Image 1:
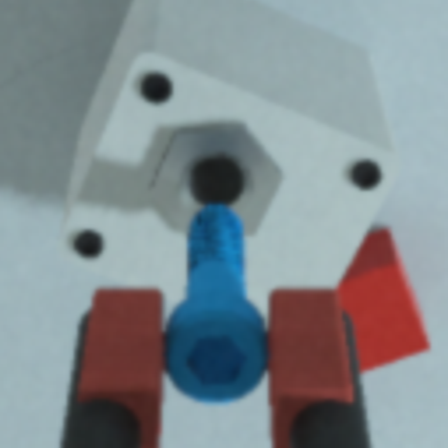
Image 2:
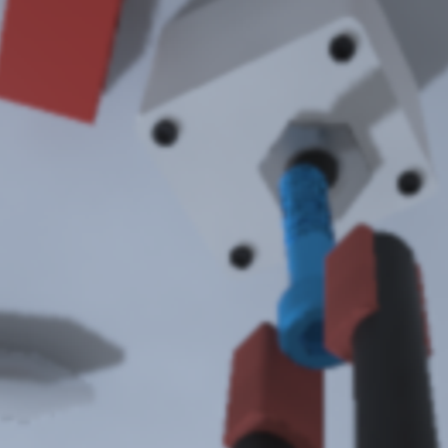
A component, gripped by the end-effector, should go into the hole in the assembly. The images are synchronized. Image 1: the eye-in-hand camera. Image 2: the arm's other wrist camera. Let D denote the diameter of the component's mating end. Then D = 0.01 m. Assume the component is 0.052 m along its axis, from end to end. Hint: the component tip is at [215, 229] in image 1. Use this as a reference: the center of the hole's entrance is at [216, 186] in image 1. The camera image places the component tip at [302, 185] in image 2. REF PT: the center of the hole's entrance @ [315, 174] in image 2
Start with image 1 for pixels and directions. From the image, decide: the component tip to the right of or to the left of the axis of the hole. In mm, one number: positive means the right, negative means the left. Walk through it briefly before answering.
Tip at [215, 229], hole at [216, 186]
Gap along the axis ≈ 9.8 mm
Pushed straight in, it lands at [216, 205]
Its miss has a component of 0.2 px to the left
Scale that way ≈ 5.48 px/mm
Offset = 0.2 / 5.48 = 0.0 mm
So: 0.0
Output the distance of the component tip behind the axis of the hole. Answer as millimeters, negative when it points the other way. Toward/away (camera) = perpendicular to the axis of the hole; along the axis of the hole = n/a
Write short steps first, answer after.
Image 1: tip at [215, 229], hole at [216, 186]
Image 2: tip at [302, 185], hole at [315, 174]
Let g be the gap along the axis, d the offset away from image 1's camera, and s the offset to the right in image 1
s ≈ 0.0 mm
In image 1 it looks 7.6 mm out along the axis: 0.42 g + 0.91 d = 7.6
In image 2 it looks 2.1 mm out along the axis: 0.44 g - 0.59 d + 0.67 s = 2.1
Solving: g = 9.9 mm, d = 3.8 mm
So: 3.8
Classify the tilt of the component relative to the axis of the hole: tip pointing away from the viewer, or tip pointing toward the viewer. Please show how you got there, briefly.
Tip at [215, 229]
50 mm back along its center line: [216, 355]
If it were straight, that would be at [215, 383]
The difference has a component of 27.2 px toward the viewer
At about 5.74 px/mm, that's 27.2 / 5.74 = 4.7 mm
Its rear end leans asin(4.7 / 50) = 5° that way, so its tip points away from the viewer
So: away
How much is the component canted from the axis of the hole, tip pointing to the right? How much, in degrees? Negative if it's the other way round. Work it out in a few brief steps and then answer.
Tip at [215, 229]
50 mm back along its center line: [216, 355]
If it were straight, that would be at [215, 383]
The difference has a component of 0.3 px to the right
At about 6.81 px/mm, that's 0.3 / 6.81 = 0.0 mm
Its rear end leans asin(0.0 / 50) = 0° that way
So: 0
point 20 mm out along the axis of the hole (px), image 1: [216, 237]
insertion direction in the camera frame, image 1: [-0.01, -0.56, 0.83]
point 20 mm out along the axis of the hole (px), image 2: [316, 219]
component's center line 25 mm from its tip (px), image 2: [311, 252]
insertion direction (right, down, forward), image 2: [-0.02, -0.59, 0.81]
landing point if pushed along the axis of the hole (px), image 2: [302, 164]
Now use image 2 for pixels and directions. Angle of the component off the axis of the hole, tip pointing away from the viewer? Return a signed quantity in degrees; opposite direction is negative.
-4
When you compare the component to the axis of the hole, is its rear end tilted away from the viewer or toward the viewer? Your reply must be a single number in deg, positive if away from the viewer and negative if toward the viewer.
4
